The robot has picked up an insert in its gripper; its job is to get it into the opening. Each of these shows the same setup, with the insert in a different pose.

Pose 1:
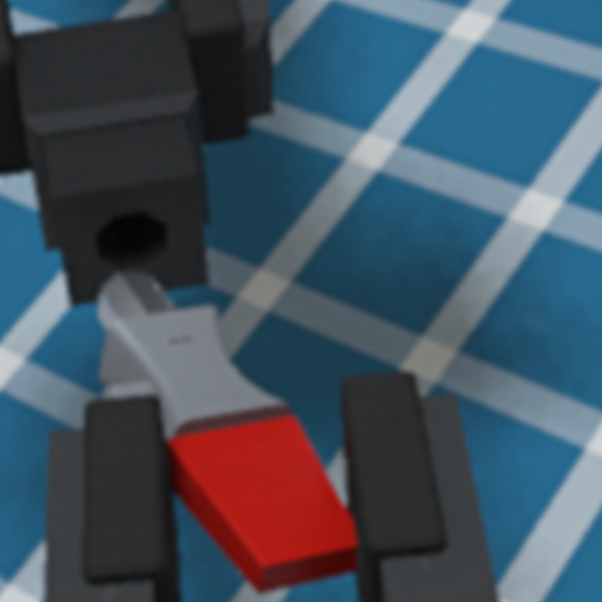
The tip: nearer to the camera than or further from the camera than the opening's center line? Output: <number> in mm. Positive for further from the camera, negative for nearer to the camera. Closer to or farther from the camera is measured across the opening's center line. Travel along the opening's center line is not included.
-0.4

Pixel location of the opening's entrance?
[132, 242]

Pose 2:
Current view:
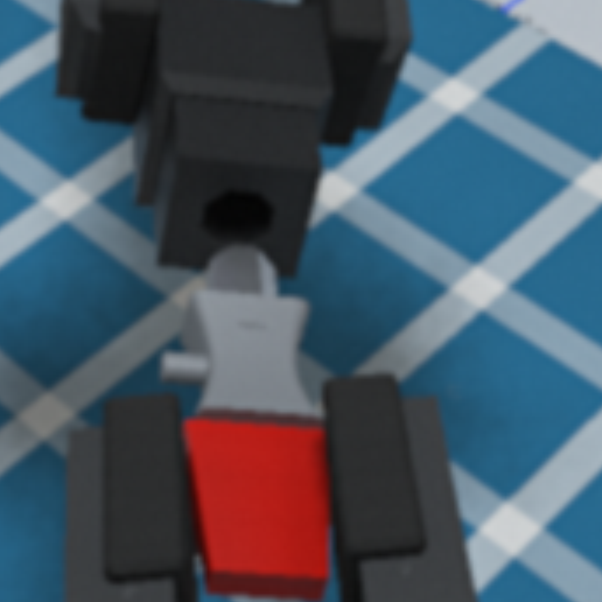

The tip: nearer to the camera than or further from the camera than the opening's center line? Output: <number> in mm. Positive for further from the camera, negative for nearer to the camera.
-0.1

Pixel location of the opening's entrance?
[238, 219]

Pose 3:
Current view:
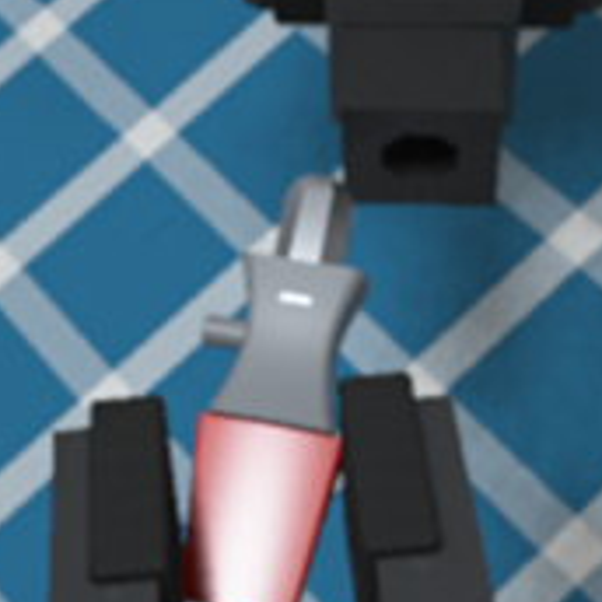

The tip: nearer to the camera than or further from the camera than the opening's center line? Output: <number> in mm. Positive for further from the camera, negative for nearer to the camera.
+0.2

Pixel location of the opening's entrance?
[420, 158]

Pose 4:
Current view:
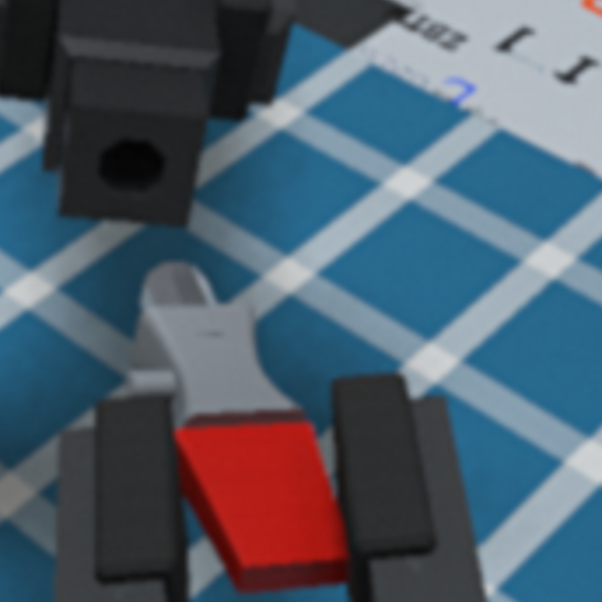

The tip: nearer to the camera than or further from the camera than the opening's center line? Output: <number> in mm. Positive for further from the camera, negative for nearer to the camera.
-1.6

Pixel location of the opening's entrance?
[131, 168]

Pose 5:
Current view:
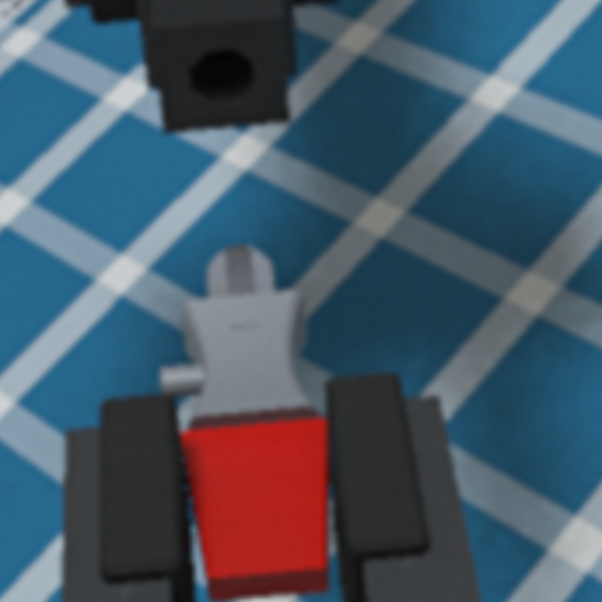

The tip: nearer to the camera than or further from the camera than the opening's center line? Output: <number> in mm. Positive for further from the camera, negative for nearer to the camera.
0.0

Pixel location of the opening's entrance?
[222, 76]

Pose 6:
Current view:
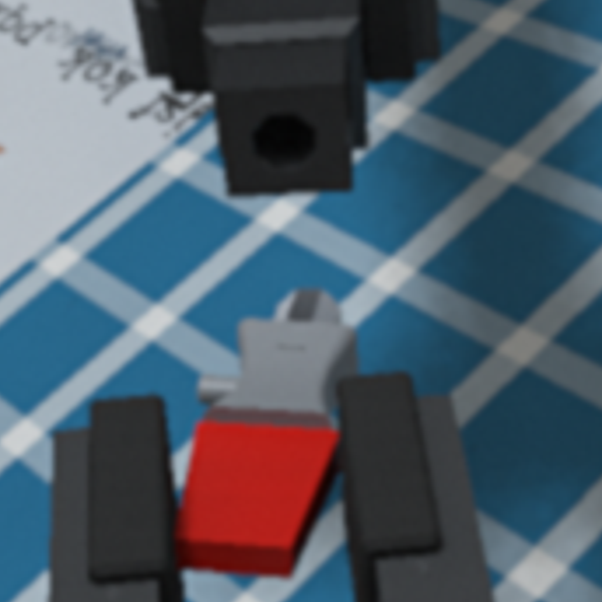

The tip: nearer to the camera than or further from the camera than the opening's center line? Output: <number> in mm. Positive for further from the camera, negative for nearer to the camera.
+0.2

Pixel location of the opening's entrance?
[284, 141]

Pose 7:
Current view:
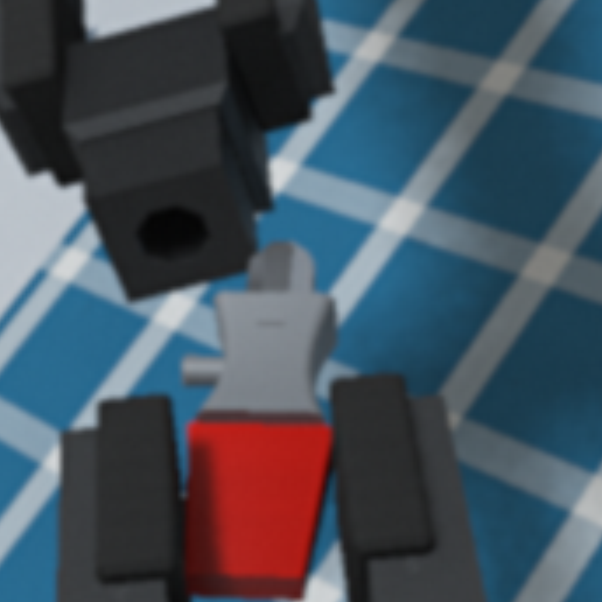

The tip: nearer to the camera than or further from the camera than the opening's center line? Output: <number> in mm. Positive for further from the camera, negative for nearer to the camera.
-2.9

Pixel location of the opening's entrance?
[173, 235]

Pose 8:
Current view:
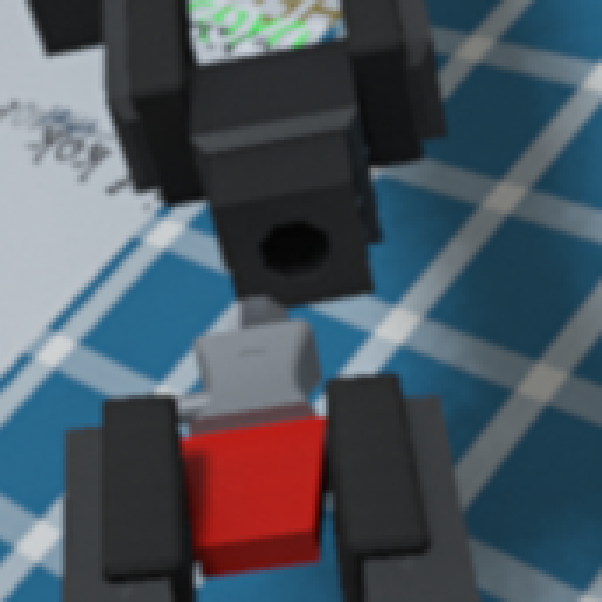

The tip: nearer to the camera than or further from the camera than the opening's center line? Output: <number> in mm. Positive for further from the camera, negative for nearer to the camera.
+0.7

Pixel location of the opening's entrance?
[295, 251]
